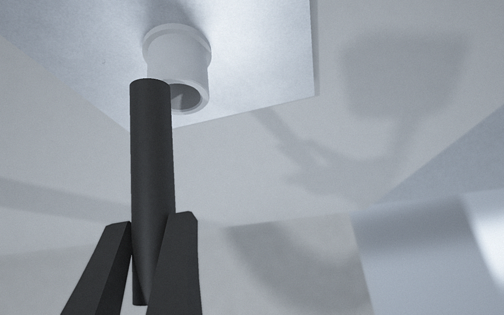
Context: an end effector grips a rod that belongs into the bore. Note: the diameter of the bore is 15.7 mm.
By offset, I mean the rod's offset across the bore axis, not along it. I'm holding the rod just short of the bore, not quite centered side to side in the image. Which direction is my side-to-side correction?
Rightward.
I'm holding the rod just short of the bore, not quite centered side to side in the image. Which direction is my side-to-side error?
Leftward.
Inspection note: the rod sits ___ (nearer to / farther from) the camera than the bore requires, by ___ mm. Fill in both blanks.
Nearer to, 11.1 mm
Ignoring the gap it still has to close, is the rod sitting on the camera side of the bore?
Yes
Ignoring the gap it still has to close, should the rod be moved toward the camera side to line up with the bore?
No
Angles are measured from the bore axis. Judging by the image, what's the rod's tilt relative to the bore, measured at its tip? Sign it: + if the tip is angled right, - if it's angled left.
-2.3°
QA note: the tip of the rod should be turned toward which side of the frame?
Right
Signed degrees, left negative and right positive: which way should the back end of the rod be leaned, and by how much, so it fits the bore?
-2.3°
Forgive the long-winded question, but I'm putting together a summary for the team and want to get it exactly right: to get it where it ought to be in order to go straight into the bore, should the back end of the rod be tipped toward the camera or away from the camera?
Toward
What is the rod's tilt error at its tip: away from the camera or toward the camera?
The tip is off by 11.3° toward the camera.
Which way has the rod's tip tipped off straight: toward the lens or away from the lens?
Toward the lens, by 11.3°.
